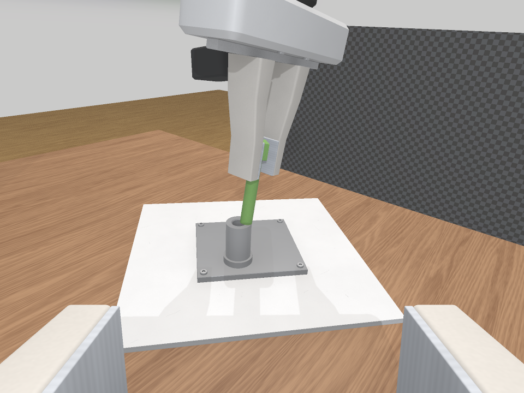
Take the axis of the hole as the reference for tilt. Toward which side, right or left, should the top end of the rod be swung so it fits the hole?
left
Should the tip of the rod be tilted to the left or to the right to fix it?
The tip should be tilted to the right.
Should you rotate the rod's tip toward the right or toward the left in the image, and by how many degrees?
Toward the right, 6°
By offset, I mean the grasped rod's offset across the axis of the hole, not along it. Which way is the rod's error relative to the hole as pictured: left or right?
Right
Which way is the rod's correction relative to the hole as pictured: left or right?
Left
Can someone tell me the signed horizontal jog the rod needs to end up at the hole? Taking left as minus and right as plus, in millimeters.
-6 mm
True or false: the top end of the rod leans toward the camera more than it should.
False
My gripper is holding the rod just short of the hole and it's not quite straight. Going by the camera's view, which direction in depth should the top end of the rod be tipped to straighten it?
Toward the camera
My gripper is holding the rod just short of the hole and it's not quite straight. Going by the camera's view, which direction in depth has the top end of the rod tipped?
Away from the camera
